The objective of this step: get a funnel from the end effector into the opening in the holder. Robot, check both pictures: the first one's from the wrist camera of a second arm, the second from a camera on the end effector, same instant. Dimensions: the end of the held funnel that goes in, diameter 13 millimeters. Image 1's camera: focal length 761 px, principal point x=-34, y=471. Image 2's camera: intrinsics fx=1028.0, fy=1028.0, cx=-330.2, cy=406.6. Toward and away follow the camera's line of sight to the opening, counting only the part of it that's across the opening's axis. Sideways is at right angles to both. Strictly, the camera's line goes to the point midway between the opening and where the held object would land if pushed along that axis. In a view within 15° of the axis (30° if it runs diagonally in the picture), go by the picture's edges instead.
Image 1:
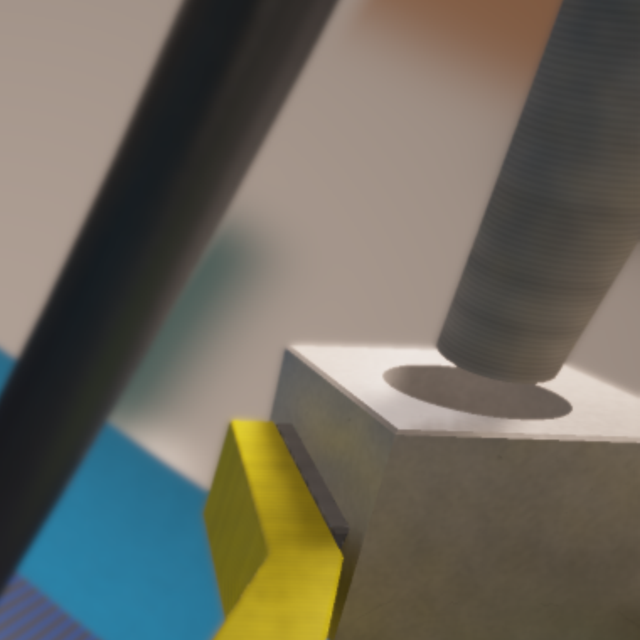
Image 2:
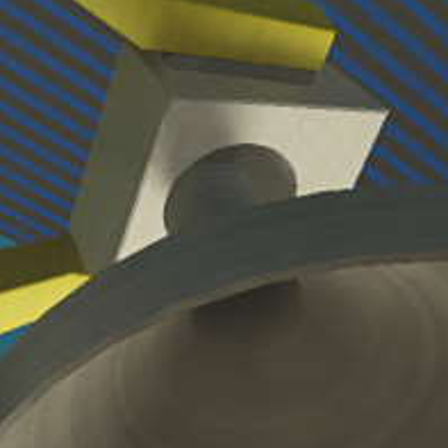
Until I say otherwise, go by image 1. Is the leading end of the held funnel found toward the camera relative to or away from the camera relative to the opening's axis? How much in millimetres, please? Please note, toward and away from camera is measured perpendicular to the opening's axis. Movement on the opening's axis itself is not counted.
Toward, 5.4 mm
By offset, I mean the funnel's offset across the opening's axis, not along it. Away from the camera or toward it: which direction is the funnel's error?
Toward the camera.
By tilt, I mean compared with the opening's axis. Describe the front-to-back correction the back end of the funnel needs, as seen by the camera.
Leaning away from the camera
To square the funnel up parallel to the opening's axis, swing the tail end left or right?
Left
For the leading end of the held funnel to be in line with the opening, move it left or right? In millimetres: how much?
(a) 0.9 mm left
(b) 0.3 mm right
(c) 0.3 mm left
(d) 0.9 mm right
a
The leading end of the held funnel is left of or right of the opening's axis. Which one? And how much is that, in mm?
Right, 0.9 mm
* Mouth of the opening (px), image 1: x=472, y=389
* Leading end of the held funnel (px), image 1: x=495, y=357
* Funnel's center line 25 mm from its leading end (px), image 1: x=634, y=68
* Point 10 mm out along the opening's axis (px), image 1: x=504, y=294
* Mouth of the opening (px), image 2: x=229, y=202
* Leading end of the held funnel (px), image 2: x=210, y=200
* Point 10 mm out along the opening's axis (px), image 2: x=255, y=235
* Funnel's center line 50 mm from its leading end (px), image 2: x=280, y=412
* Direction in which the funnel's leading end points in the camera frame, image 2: [0.27, -0.57, 0.78]
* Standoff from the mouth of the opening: 5.0 mm
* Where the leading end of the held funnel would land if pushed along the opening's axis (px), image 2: x=198, y=184
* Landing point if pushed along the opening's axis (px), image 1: x=478, y=405
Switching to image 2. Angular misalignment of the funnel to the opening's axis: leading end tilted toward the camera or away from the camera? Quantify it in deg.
Away, 8 deg
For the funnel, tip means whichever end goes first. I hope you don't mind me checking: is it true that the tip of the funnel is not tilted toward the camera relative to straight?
Yes
